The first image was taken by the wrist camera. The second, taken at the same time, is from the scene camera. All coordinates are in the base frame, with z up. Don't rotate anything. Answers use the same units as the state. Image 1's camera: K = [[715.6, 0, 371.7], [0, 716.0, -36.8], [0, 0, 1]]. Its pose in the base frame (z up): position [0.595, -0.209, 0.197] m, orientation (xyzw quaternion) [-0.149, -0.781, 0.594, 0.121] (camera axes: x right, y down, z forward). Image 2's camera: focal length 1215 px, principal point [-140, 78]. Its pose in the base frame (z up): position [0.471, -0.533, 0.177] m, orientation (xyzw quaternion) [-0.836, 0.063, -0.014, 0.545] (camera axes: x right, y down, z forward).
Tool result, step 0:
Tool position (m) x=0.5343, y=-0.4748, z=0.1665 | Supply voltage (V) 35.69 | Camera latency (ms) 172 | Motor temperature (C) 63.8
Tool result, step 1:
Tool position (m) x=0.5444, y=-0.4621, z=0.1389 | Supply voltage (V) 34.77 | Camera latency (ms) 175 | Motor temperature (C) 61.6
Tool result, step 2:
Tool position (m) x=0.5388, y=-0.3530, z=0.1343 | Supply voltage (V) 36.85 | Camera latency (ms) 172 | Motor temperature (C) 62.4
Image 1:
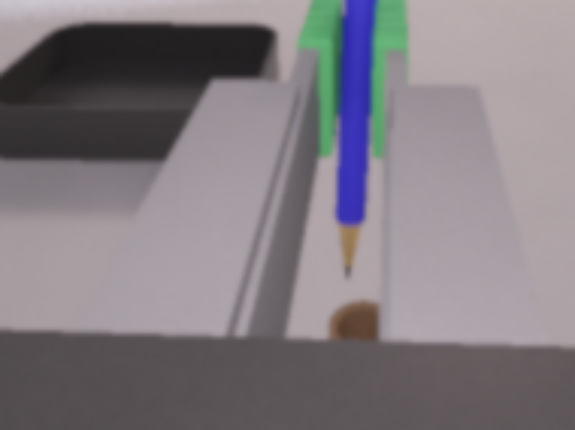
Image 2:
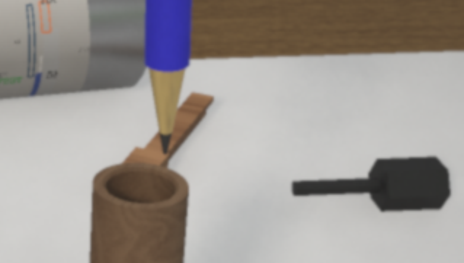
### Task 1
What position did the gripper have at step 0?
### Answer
x=0.5343, y=-0.4748, z=0.1665
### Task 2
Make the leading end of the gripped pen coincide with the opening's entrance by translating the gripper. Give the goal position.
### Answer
x=0.5369, y=-0.3468, z=0.1249
